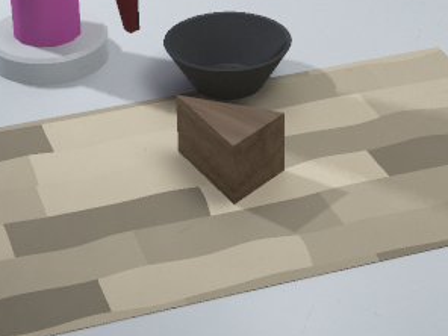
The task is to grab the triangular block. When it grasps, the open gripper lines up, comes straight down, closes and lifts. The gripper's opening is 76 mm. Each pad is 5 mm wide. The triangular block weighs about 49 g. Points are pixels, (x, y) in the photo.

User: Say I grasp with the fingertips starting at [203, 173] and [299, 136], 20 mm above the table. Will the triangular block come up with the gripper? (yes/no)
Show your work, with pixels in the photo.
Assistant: Way in: clear.
The fingers overlap it by 24 mm from their tips.
Width at the pads: 48 mm
Once gripped, the pads press on it head-on.
Weight: about 49 g
Center of mass: [231, 146], 17 mm horizontally from the middle of where it's gripped
The pads can hold that.
Answer: yes
